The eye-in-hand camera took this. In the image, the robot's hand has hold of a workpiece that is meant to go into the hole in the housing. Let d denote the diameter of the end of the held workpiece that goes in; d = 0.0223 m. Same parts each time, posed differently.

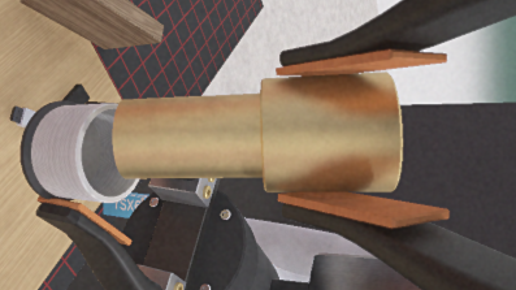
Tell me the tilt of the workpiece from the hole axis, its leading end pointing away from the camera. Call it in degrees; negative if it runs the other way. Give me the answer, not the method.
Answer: -23
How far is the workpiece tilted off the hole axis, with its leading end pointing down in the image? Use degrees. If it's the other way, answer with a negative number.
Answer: 2
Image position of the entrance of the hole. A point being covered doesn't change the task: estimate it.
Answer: (114, 152)
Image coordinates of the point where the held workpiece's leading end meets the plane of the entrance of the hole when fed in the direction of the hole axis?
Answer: (112, 138)
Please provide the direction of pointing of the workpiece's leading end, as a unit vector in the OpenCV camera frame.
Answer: [-0.97, 0.03, 0.22]
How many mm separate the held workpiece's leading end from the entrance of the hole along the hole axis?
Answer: 5.3 mm

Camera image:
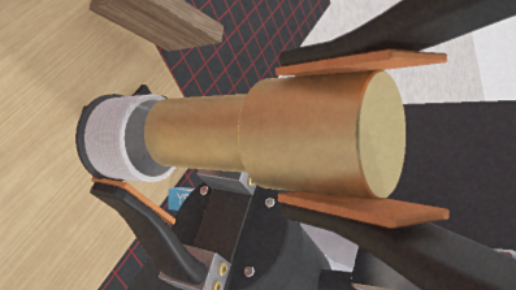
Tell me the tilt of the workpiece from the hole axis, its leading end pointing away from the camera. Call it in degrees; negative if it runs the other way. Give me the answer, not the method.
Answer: -2
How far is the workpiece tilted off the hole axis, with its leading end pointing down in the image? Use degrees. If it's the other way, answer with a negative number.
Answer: -1
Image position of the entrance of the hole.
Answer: (154, 138)
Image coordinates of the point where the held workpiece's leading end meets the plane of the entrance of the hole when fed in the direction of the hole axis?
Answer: (161, 132)
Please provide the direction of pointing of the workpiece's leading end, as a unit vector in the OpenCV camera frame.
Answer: [-0.73, 0.01, 0.68]
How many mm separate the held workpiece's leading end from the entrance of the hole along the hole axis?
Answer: 3.7 mm

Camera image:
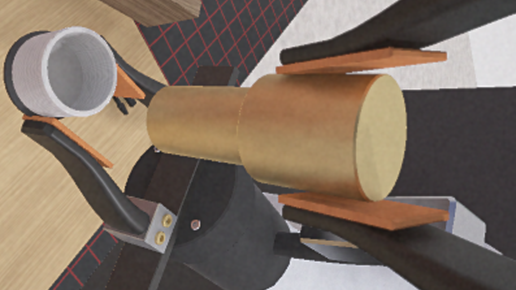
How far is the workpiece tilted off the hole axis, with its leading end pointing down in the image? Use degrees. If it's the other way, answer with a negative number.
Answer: -4
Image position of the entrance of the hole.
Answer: (82, 71)
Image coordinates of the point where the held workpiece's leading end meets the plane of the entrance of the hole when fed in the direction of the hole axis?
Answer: (136, 119)
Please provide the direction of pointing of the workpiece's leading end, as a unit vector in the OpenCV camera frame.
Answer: [-0.71, -0.07, 0.70]
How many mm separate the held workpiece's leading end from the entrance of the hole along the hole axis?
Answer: 17.5 mm
